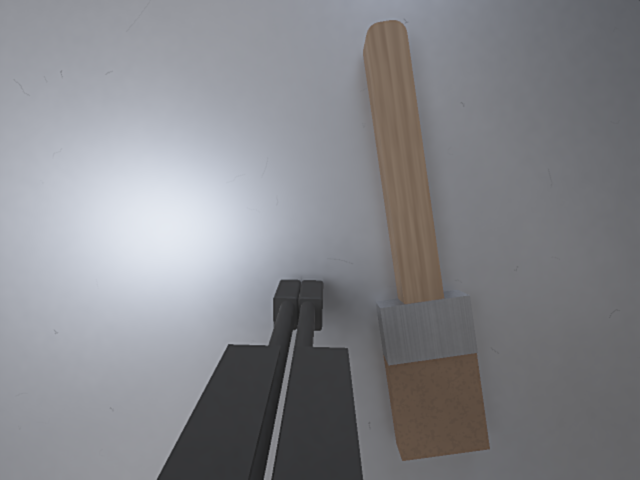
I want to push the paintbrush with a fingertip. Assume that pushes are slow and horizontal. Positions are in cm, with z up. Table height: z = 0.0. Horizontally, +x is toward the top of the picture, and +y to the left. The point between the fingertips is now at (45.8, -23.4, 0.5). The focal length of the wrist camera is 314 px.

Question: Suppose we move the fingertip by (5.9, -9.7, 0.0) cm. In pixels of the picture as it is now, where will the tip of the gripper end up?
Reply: (512, 167)

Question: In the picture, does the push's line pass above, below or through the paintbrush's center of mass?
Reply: Above it

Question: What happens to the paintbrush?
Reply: It slides, and turns clockwise by about 35° (seen from above).
